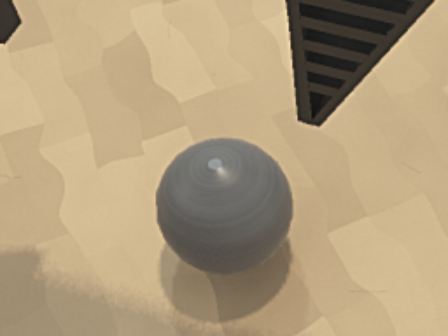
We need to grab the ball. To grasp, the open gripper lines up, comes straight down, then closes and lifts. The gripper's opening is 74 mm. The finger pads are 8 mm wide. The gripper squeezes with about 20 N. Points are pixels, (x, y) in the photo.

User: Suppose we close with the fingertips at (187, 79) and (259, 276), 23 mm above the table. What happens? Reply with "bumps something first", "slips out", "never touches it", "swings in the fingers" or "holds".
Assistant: holds
